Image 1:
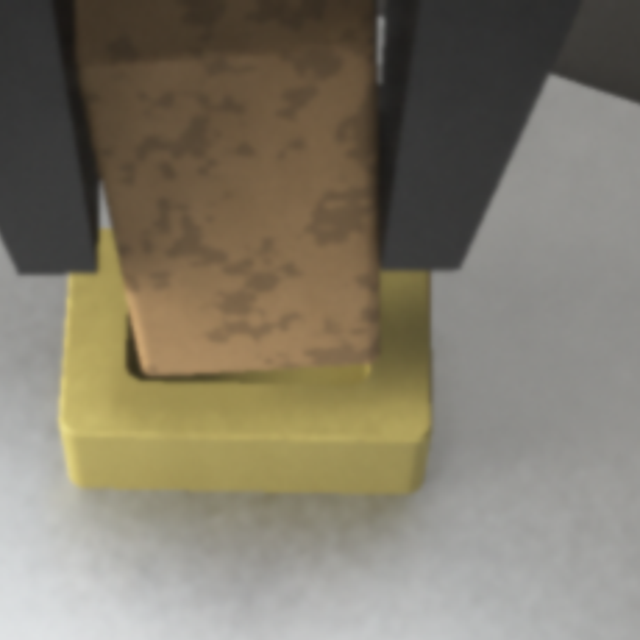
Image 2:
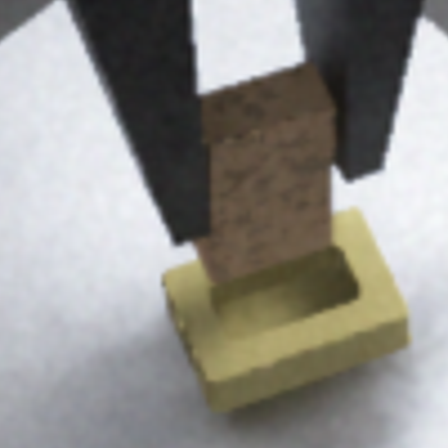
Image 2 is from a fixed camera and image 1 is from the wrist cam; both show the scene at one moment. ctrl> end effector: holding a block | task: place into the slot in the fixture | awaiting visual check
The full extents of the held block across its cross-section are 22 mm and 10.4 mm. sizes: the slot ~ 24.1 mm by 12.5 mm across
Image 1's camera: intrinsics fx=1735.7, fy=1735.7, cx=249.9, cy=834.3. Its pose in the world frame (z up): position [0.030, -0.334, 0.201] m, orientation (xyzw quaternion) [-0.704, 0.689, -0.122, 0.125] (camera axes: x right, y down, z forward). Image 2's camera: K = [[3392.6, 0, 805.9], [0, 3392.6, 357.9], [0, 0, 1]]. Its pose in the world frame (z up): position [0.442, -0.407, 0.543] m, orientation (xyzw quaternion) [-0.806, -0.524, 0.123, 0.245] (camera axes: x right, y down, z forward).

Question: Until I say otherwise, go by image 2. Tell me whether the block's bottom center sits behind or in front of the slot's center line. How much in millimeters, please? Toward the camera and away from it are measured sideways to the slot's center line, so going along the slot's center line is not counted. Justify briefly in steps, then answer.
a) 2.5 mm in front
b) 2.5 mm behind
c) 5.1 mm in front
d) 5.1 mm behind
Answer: Image 2: bottom at (262, 242), slot at (284, 292)
Image 1: bottom at (260, 324), slot at (248, 329)
Let g be the gap along the axis, d the offset away from image 2's camera, and s the offset to the right in image 2
s ≈ -2.5 mm
In image 2 it looks 8.8 mm out along the axis: 0.54 g + 0.84 d = 8.8
In image 1 it looks 0.5 mm out along the axis: 0.59 g - 0.78 d + 0.21 s = 0.5
Solving: g = 8.4 mm, d = 5.1 mm
Answer: d
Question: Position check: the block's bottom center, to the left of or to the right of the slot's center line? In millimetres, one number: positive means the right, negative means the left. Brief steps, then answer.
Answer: Bottom at (262, 242), slot at (284, 292)
Gap along the axis ≈ 8.3 mm
Pushed straight in, it lands at (266, 269)
Its miss has a component of 15.2 px to the left
Scale that way ≈ 5.99 px/mm
Offset = 15.2 / 5.99 = 2.5 mm
Answer: -2.5
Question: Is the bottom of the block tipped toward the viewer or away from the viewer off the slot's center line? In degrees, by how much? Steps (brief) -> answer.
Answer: Bottom at (262, 242)
30 mm back along its center line: (260, 133)
If it were straight, that would be at (247, 138)
The difference has a component of 3.3 px away from the viewer
At about 5.11 px/mm, that's 3.3 / 5.11 = 0.6 mm
Its top leans asin(0.6 / 30) = 1° that way, so its bottom points toward the viewer
Answer: 1° toward
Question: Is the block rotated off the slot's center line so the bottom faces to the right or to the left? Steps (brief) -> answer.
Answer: Bottom at (262, 242)
30 mm back along its center line: (260, 133)
If it were straight, that would be at (247, 138)
The difference has a component of 13.2 px to the right
At about 6.34 px/mm, that's 13.2 / 6.34 = 2.1 mm
Its top leans asin(2.1 / 30) = 4° that way, so its bottom points to the left
Answer: Left
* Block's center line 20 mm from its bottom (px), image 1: (243, 174)
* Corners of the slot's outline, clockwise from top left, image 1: (129, 275), (370, 279), (370, 385), (123, 381)
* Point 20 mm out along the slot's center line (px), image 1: (247, 189)
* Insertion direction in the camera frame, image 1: [0.00, 0.34, 0.94]
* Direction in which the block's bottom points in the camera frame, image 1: [0.07, 0.34, 0.94]
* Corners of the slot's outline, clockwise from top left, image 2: (204, 287), (338, 241), (365, 297), (229, 344)
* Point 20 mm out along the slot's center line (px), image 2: (275, 226)
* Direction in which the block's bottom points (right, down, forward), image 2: [-0.12, 0.55, 0.83]
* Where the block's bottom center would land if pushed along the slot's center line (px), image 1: (259, 377)
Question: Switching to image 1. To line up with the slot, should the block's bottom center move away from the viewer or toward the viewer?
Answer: Away
